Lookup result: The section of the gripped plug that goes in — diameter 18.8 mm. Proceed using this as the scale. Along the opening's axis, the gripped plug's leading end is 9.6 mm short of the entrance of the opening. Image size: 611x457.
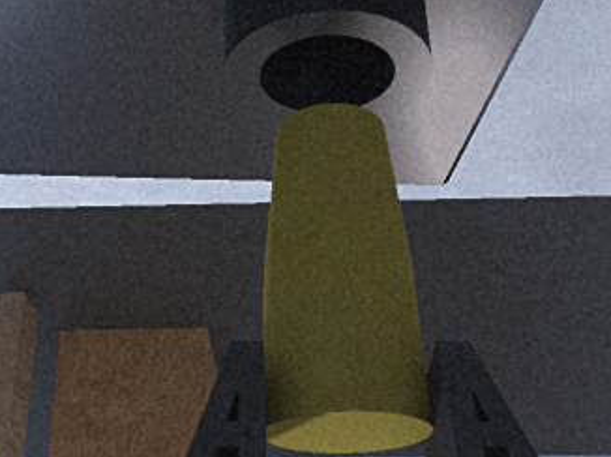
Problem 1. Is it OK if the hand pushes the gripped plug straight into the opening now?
Yes. It's lined up and straight, so guide it straight in.
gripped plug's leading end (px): [330, 132]
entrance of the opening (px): [326, 76]
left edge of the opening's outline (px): [259, 80]
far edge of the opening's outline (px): [328, 112]
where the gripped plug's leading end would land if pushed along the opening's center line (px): [327, 75]
